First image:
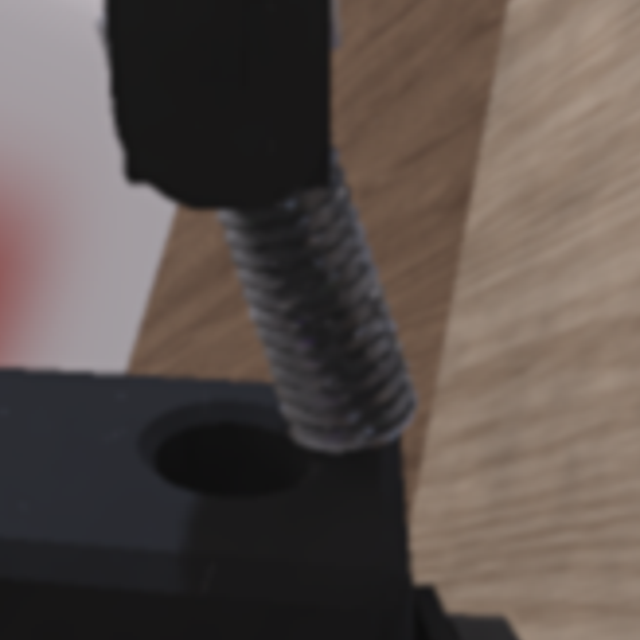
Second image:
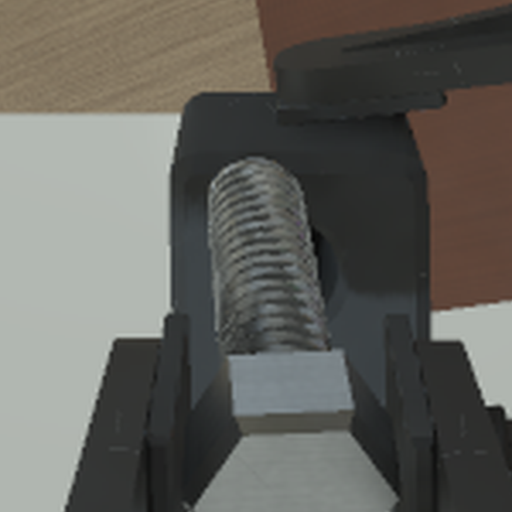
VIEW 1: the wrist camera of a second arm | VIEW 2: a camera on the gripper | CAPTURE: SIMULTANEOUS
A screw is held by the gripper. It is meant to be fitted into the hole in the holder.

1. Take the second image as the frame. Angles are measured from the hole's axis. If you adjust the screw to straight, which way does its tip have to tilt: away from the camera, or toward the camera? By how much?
Away from the camera, 16 degrees
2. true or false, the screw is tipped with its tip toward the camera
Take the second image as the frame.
true
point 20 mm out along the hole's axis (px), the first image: x=222, y=185
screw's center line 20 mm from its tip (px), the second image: x=273, y=341
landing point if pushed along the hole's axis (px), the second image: x=254, y=191
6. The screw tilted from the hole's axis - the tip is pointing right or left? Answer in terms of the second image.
left
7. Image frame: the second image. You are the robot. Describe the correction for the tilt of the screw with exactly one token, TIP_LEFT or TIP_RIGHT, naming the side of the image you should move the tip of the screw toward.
TIP_RIGHT
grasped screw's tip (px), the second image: x=253, y=196
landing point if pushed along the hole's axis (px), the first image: x=354, y=433
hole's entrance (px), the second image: x=283, y=275
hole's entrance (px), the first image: x=230, y=445
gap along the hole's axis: 1 mm
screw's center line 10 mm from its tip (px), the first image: x=314, y=296
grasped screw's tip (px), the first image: x=354, y=415
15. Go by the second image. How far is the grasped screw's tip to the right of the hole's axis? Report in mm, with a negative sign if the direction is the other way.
-3
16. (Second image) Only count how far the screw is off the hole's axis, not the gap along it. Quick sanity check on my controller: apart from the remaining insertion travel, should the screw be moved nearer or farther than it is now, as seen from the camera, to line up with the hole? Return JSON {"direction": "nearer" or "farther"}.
{"direction": "farther"}
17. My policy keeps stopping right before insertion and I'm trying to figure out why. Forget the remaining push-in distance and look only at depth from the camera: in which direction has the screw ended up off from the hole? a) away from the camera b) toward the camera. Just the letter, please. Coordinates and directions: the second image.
b
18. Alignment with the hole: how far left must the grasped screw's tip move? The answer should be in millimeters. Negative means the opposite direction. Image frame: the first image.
9
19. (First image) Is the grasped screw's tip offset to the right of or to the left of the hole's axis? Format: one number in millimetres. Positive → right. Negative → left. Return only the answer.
9
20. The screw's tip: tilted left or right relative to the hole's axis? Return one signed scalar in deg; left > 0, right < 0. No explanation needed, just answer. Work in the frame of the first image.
-16
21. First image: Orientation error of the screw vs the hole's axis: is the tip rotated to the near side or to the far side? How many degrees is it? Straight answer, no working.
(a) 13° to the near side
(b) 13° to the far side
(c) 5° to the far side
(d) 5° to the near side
c
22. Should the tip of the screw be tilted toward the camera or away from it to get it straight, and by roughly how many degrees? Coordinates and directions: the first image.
Toward the camera, 5°
